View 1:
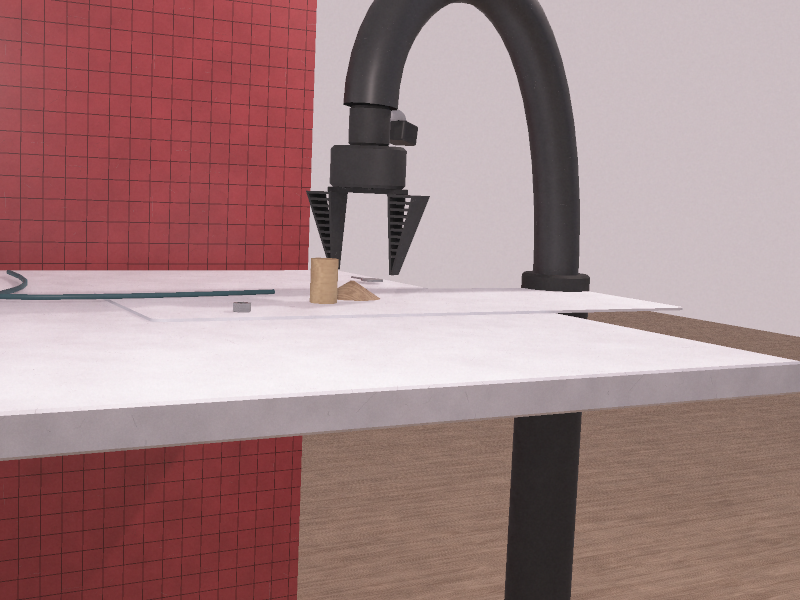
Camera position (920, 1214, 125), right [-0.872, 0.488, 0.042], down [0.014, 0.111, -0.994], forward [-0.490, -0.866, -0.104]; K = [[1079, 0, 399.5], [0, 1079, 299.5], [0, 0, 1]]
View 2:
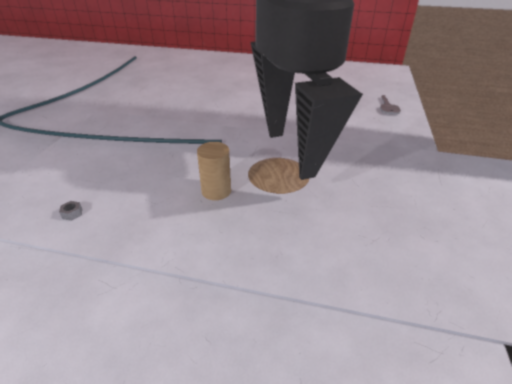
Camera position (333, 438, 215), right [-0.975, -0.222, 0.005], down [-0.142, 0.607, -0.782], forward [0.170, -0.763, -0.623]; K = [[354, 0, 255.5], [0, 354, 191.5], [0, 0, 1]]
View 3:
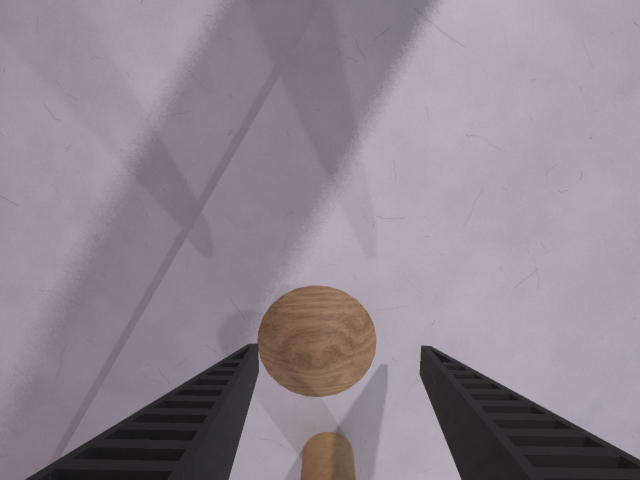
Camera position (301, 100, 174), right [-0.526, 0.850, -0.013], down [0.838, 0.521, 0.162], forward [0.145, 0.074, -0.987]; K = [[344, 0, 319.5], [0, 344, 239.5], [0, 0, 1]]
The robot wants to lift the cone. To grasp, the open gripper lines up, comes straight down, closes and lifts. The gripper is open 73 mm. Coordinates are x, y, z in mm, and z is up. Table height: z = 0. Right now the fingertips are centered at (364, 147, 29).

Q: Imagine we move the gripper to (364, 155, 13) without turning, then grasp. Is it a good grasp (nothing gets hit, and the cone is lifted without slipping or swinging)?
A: No.
